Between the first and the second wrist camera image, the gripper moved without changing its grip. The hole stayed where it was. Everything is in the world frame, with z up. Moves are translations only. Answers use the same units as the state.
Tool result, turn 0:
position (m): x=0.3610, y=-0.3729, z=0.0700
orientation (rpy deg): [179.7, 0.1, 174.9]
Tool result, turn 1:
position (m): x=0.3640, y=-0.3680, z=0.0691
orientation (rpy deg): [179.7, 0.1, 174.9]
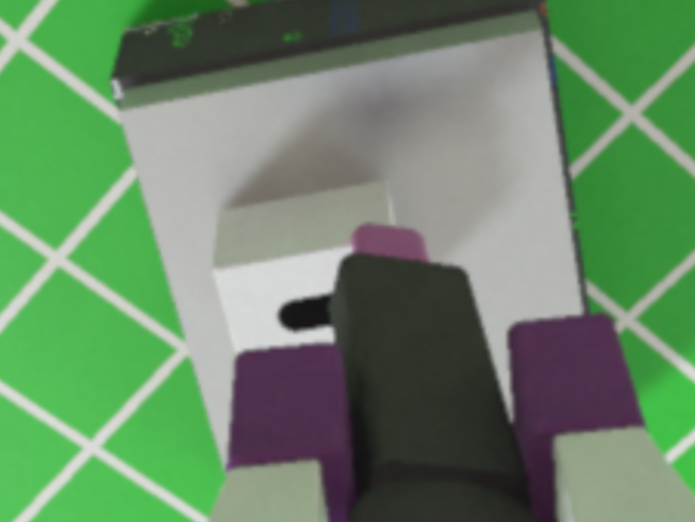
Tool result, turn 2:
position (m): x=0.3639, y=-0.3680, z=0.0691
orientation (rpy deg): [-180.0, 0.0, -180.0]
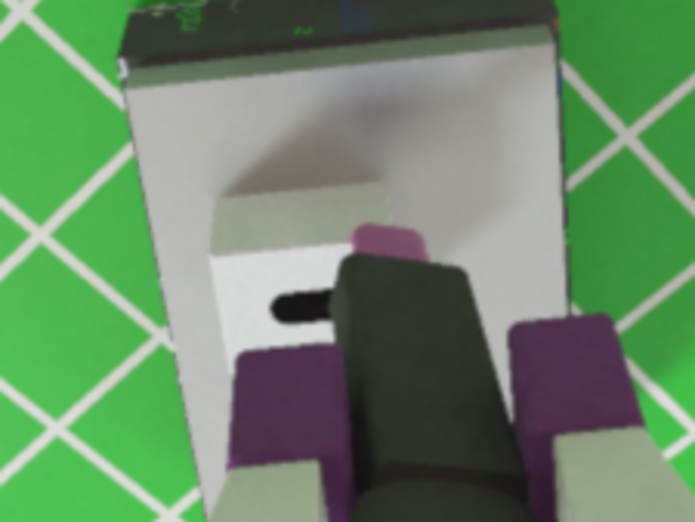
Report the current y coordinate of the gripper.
-0.3680
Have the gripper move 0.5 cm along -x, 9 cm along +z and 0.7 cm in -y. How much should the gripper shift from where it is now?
x=-0.0050, y=-0.0070, z=0.0900
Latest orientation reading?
[-180.0, 0.0, -180.0]
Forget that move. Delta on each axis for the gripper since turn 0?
x=0.0029, y=0.0049, z=-0.0009
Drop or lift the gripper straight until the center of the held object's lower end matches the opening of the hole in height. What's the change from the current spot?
x=0.0000, y=0.0000, z=-0.0010
